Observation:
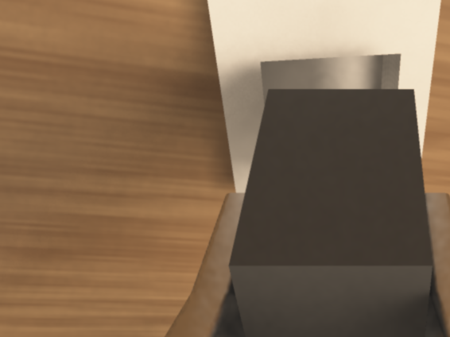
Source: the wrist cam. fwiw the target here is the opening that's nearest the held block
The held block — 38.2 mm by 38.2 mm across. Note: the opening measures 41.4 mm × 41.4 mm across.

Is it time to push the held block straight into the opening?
Not yet. Tilt the held block's rear end 10 degrees to the right and 2 degrees away from the viewer, pivoting on its tip. Turn it 2 degrees clockwise, as seen from its rear end. Move the held block 5 mm away from the viewer. Then slide it straight in.
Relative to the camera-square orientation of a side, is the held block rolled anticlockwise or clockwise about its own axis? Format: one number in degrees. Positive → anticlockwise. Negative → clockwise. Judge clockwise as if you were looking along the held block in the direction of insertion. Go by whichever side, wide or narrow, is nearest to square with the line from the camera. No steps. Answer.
4
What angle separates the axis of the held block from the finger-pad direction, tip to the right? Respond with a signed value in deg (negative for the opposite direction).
0
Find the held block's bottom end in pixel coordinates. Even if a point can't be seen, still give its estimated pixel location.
(343, 147)
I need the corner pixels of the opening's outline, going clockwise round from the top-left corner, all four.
(260, 61), (401, 53), (392, 162), (270, 173)
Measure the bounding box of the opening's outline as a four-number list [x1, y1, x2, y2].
[260, 53, 401, 173]
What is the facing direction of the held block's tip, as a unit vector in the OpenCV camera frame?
[0.00, -0.68, 0.73]
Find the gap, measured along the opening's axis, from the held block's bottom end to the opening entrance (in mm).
22 mm
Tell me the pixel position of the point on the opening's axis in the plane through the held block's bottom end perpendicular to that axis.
(342, 160)
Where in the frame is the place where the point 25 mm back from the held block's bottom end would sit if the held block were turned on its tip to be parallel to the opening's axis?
(358, 206)
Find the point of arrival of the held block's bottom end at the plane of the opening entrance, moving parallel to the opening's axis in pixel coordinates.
(332, 104)
